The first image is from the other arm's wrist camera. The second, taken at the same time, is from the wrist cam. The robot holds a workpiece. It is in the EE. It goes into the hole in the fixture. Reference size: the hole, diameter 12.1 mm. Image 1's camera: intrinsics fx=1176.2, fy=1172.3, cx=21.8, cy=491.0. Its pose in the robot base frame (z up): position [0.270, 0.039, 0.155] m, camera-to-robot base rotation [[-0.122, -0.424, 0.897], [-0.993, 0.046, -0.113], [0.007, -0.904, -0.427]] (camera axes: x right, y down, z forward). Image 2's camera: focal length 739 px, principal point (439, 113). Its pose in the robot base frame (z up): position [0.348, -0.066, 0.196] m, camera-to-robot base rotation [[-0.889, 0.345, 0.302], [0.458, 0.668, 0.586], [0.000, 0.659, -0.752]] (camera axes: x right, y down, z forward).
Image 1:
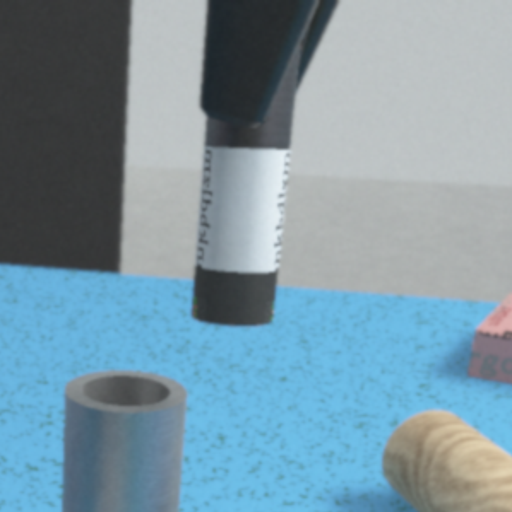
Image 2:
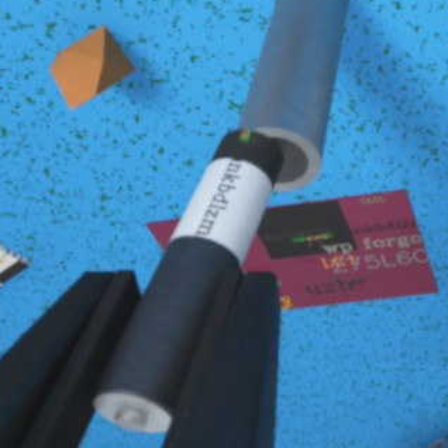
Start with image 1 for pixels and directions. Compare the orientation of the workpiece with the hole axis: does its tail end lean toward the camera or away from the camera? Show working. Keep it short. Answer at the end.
Tip at (231, 320)
20 mm back along its center line: (245, 160)
If it were straight, that would be at (245, 162)
The difference has a component of 3.9 px away from the camera
At about 1.4 px/mm, that's 3.9 / 1.4 = 2.8 mm
Its tail end leans asin(2.8 / 20) = 8° that way, so its tip points toward the camera
=> Away
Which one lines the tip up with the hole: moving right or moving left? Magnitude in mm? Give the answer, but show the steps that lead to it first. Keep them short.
Tip at (231, 320), hole at (125, 390)
Gap along the axis ≈ 11.5 mm
Pushed straight in, it lands at (224, 404)
Its miss has a component of 99.4 px right
Scale that way ≈ 7.47 px/mm
Offset = 99.4 / 7.47 = 13.3 mm
=> Left, 13.3 mm
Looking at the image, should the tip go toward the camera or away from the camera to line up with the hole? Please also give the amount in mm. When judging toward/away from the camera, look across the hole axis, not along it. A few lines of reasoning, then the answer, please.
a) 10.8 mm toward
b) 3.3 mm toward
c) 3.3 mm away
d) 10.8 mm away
Image 1: tip at (231, 320), hole at (125, 390)
Image 2: tip at (253, 151), hole at (275, 160)
Let g be the gap along the axis, d the offset away from image 1's camera, and s the offset to the right in image 1
s ≈ 13.3 mm
In image 1 it looks 9.5 mm out along the axis: 0.94 g + 0.35 d - 0.02 s = 9.5
In image 2 it looks -3.8 mm across the axis (right is positive): -0.87 d - 0.5 s = -3.8
Solving: g = 11.6 mm, d = -3.3 mm
=> c
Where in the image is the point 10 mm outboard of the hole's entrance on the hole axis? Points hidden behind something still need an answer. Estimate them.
(129, 320)
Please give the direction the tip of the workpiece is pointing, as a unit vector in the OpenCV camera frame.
[-0.03, 0.95, 0.30]
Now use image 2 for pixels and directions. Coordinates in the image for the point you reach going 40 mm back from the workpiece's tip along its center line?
(147, 382)
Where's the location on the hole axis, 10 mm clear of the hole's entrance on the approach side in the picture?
(266, 201)
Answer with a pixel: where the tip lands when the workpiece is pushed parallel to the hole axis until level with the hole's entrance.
(265, 104)
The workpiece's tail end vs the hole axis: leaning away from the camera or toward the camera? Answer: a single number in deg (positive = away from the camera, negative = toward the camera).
4
